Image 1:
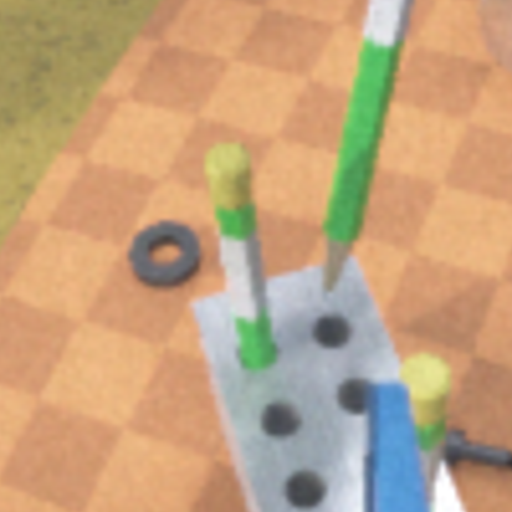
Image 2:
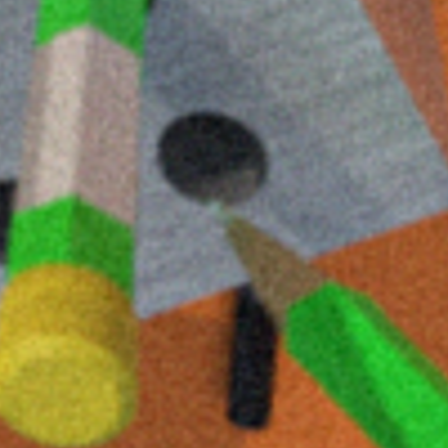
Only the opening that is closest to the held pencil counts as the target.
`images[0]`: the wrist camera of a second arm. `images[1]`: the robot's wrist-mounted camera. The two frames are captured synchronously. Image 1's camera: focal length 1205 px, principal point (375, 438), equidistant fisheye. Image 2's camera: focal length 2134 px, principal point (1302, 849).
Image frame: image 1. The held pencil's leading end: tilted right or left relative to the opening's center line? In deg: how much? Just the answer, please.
Left, 13°

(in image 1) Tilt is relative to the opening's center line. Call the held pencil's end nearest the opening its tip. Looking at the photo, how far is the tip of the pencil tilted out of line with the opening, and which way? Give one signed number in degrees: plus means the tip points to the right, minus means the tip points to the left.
-13°

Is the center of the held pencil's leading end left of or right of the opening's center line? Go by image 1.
Left

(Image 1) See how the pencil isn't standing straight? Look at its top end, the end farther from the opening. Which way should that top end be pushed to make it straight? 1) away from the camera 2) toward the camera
2
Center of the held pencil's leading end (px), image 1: (325, 306)
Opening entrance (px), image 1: (332, 331)
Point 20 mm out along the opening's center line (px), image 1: (329, 285)
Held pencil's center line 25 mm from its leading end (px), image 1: (345, 211)
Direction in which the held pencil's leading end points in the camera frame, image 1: [-0.20, 0.79, 0.58]
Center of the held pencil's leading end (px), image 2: (210, 201)
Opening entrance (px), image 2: (213, 159)
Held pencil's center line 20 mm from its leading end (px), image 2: (330, 327)
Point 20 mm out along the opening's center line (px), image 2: (214, 257)
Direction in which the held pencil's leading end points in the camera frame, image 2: [-0.70, -0.66, 0.29]
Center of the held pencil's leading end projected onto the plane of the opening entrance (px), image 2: (209, 147)
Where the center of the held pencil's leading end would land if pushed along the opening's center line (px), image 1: (326, 331)

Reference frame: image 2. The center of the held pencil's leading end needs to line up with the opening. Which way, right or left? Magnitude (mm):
Right, 0.3 mm
